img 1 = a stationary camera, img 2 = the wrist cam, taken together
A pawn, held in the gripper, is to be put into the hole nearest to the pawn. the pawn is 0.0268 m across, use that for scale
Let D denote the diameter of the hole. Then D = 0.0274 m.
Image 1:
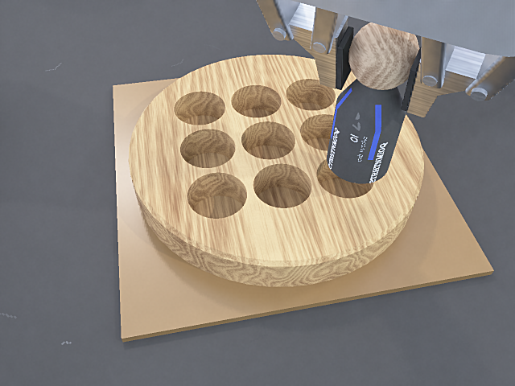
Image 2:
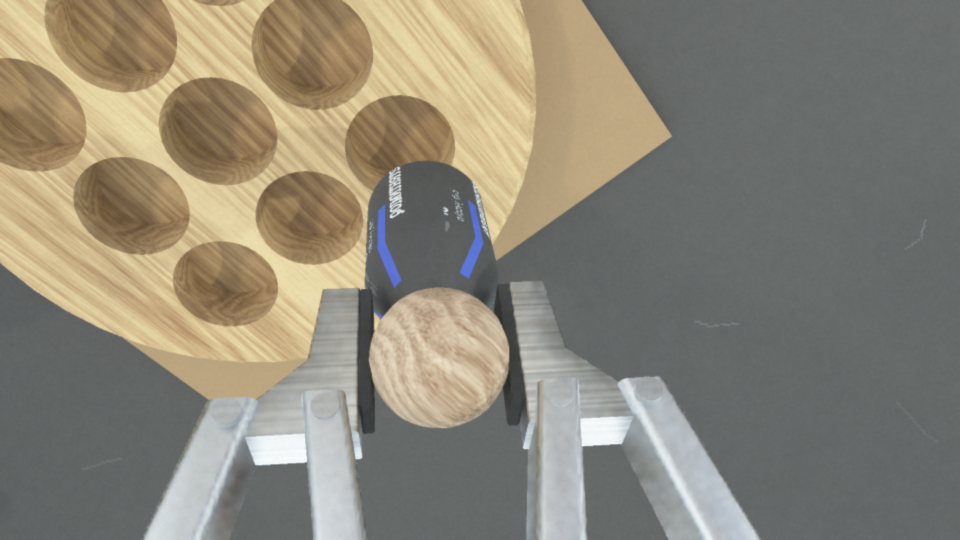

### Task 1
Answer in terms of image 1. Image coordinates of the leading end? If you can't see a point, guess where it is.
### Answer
(357, 161)
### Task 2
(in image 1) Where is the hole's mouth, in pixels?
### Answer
(345, 175)
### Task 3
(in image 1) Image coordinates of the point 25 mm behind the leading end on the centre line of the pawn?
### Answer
(368, 117)
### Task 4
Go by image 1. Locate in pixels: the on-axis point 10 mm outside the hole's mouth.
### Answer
(348, 161)
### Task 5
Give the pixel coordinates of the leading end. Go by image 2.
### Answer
(425, 212)
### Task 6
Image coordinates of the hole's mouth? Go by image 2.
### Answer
(400, 148)
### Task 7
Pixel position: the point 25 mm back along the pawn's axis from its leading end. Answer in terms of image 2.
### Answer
(431, 269)
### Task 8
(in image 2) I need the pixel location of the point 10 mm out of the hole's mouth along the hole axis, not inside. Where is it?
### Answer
(401, 164)
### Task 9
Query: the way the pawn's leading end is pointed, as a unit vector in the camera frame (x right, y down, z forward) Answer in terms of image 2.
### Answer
[-0.11, -0.52, 0.84]
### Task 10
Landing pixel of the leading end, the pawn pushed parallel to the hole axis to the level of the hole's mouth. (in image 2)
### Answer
(422, 176)
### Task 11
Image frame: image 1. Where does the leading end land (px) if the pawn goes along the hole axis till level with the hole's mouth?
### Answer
(350, 191)
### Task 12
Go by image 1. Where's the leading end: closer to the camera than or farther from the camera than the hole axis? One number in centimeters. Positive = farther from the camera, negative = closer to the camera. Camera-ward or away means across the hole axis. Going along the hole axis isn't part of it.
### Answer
-0.86
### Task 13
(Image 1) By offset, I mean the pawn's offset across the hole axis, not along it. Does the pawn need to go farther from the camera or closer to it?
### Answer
Farther from the camera, by 8.6 mm.
